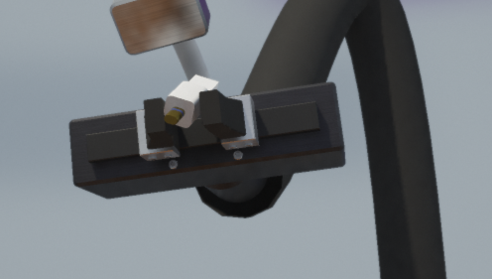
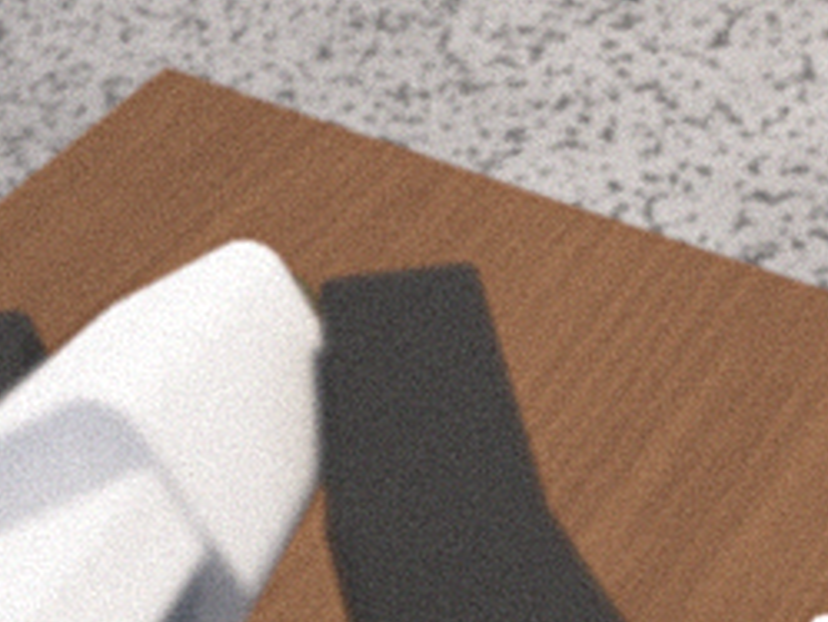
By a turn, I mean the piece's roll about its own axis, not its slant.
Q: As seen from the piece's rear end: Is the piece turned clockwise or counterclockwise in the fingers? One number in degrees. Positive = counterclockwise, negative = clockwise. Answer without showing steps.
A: 23

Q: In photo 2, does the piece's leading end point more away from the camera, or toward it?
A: Away

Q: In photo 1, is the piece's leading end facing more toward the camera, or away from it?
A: Toward
